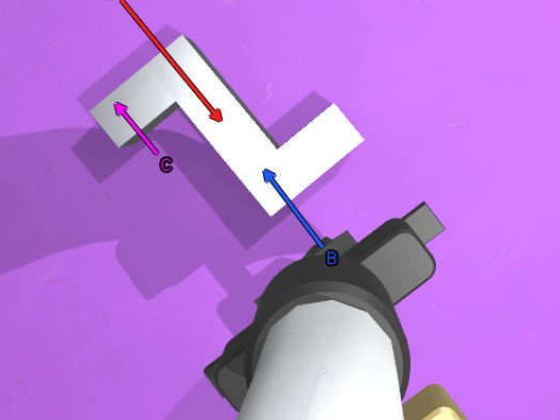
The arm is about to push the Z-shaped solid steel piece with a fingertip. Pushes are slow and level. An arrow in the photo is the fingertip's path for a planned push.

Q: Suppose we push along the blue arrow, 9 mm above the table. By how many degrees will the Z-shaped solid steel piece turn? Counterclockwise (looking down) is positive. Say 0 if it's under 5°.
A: 0
